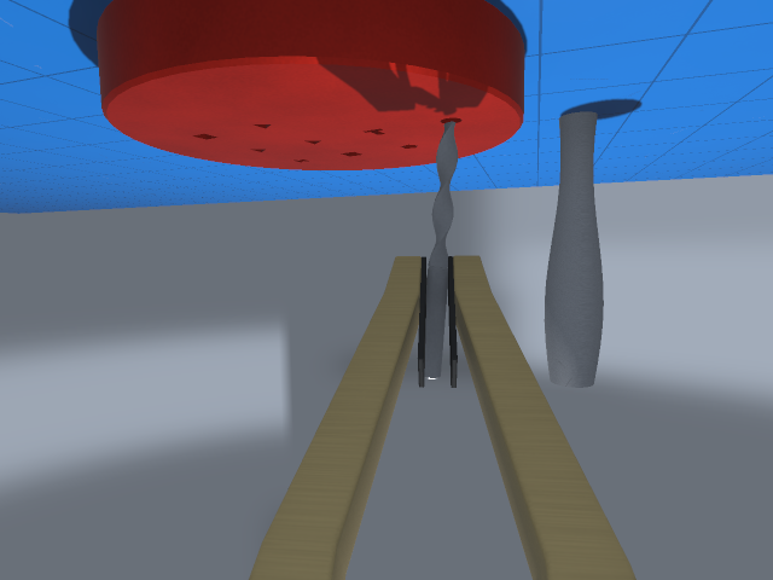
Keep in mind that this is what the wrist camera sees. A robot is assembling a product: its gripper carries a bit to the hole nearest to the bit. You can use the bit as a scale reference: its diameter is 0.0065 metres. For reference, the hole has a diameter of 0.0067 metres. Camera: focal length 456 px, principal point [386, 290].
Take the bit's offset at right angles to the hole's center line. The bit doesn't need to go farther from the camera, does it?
Yes, it does.

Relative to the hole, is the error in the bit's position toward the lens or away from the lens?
Toward the lens

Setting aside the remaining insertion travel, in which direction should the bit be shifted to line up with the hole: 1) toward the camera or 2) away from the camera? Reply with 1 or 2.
2

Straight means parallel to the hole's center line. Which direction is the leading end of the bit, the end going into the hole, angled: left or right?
right

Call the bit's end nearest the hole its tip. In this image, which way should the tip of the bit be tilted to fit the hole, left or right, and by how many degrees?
Left, 5 degrees
